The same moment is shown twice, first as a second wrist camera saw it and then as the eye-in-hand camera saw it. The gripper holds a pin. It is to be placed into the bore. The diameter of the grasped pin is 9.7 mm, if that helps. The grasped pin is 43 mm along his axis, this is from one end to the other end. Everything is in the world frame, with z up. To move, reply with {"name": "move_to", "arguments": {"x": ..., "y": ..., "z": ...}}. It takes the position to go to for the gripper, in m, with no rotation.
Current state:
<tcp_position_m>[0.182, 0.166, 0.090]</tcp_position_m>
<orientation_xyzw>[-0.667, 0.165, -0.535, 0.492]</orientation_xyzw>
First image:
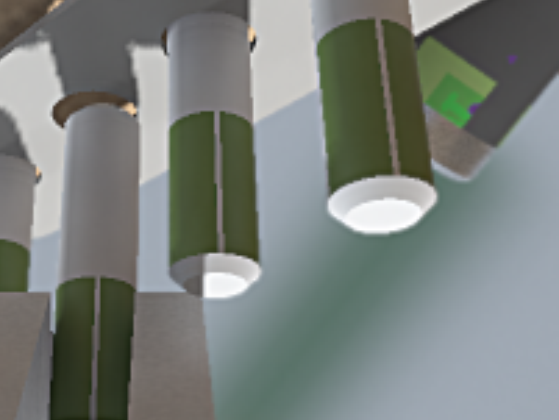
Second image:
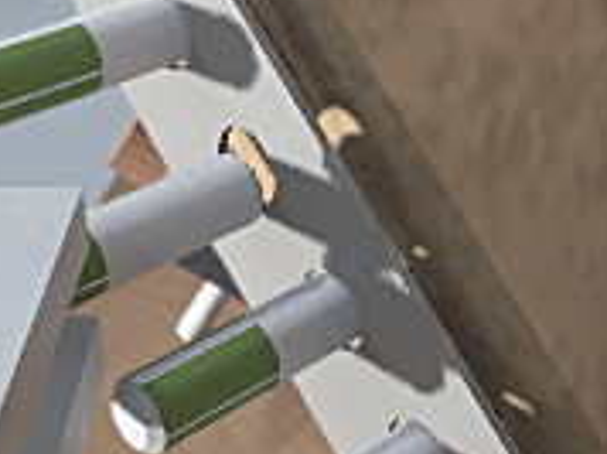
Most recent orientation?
[-0.667, 0.165, -0.535, 0.492]
